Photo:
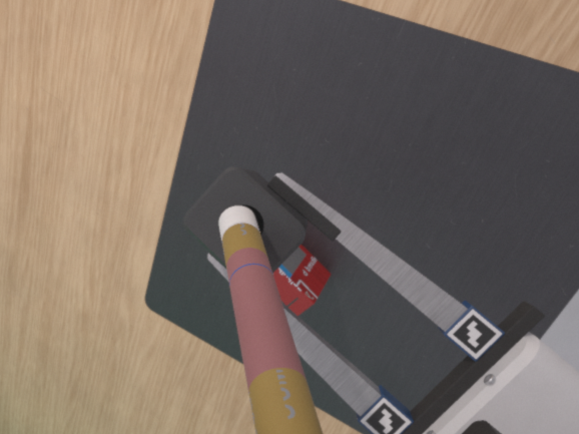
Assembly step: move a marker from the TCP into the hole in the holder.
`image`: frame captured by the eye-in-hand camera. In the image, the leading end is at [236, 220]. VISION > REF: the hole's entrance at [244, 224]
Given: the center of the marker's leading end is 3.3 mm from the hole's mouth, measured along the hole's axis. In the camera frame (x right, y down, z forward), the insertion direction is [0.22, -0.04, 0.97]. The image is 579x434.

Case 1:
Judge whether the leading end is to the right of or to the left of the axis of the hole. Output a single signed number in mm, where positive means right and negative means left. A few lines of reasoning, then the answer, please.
Leading end at [236, 220], hole at [244, 224]
Gap along the axis ≈ 3.3 mm
Pushed straight in, it lands at [238, 220]
Its miss has a component of 5.9 px left
Scale that way ≈ 2.42 px/mm
Offset = 5.9 / 2.42 = 2.4 mm
=> -2.4

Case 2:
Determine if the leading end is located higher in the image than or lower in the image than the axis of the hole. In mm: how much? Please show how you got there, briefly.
Leading end at [236, 220], hole at [244, 224]
Gap along the axis ≈ 3.3 mm
Pushed straight in, it lands at [238, 220]
Its miss has a component of 4.3 px toward the top of the picture
Scale that way ≈ 2.44 px/mm
Offset = 4.3 / 2.44 = 1.8 mm
=> 1.8 mm higher

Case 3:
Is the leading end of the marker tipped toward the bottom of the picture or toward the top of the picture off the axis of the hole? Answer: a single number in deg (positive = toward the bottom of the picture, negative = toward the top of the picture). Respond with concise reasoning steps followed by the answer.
Leading end at [236, 220]
50 mm back along its center line: [256, 299]
If it were straight, that would be at [211, 232]
The difference has a component of 68.4 px toward the bottom of the picture
At about 3.2 px/mm, that's 68.4 / 3.2 = 21.4 mm
Its back end leans asin(21.4 / 50) = 25° that way, so its leading end points toward the top of the picture
=> -25

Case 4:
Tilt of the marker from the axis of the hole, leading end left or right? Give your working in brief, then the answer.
Leading end at [236, 220]
50 mm back along its center line: [256, 299]
If it were straight, that would be at [211, 232]
The difference has a component of 41.0 px right
At about 3.18 px/mm, that's 41.0 / 3.18 = 12.9 mm
Its back end leans asin(12.9 / 50) = 15° that way, so its leading end points left
=> Left
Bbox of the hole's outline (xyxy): [224, 204, 263, 244]
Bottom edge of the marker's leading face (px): [235, 234]
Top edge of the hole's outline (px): [244, 204]
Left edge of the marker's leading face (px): [221, 222]
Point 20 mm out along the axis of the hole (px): [236, 228]
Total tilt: 30°
